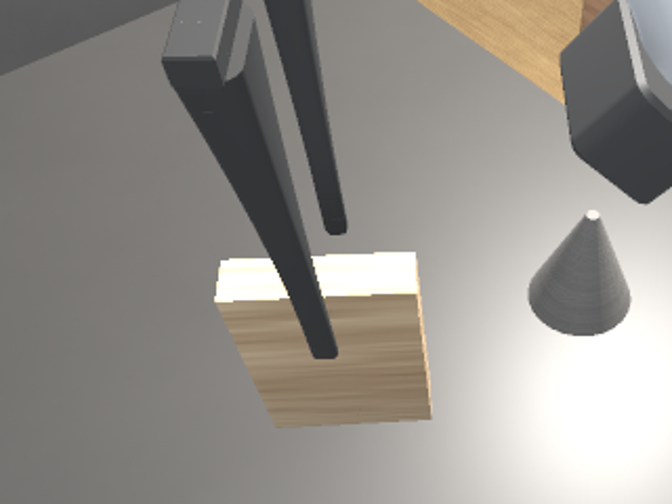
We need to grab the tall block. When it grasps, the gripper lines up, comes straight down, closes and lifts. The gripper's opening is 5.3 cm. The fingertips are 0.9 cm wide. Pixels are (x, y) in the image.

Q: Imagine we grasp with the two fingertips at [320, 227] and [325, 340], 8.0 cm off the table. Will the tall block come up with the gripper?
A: Yes.
